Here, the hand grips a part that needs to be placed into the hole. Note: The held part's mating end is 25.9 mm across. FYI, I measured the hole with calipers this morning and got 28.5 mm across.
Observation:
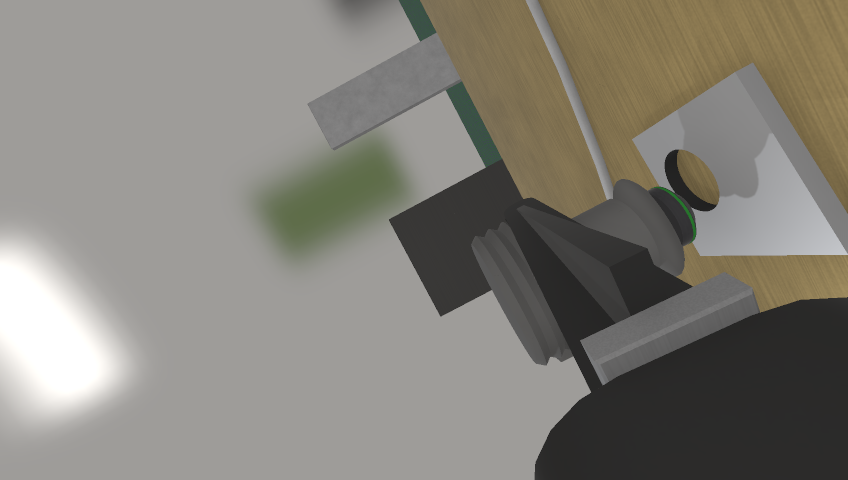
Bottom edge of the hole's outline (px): (710, 210)
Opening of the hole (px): (690, 180)
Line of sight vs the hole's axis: 59 degrees
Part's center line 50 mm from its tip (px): (568, 267)
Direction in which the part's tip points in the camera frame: [0.88, -0.46, -0.04]
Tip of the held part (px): (680, 210)
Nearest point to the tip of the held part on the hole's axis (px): (665, 193)
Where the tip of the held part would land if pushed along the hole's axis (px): (705, 197)
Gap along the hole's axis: 0.0111 m
